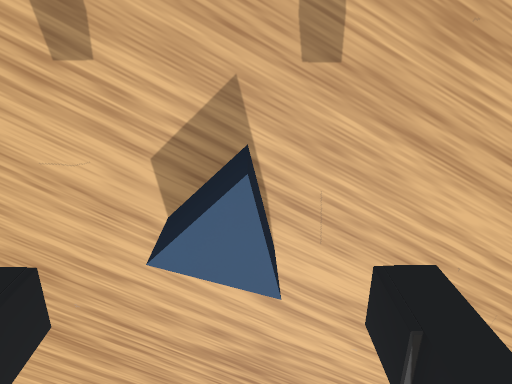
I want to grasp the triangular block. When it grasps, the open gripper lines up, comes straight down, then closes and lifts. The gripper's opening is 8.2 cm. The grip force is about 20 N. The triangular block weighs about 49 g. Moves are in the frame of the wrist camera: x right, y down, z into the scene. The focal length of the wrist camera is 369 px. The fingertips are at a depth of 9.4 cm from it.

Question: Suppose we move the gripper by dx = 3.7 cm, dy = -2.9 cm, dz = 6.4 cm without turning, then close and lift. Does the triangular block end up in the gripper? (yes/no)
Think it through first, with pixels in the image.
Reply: Open fingertips: (218, 185) and (410, 186)
Their height above the table: 1.7 cm
Way in: a finger hits the triangular block at (213, 281).
Answer: no

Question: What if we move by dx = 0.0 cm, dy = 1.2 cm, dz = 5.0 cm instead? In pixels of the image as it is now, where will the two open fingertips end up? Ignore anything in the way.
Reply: (118, 292) and (329, 291)

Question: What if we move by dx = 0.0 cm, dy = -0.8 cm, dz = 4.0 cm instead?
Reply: (108, 243) and (335, 242)

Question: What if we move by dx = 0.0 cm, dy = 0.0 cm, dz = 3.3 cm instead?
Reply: (100, 269) and (339, 268)

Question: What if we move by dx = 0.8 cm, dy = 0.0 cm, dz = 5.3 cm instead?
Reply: (143, 259) and (349, 258)

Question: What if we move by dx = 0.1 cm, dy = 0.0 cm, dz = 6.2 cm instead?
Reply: (132, 255) and (327, 254)

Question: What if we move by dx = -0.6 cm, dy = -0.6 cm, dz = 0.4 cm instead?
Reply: (30, 270) and (341, 268)
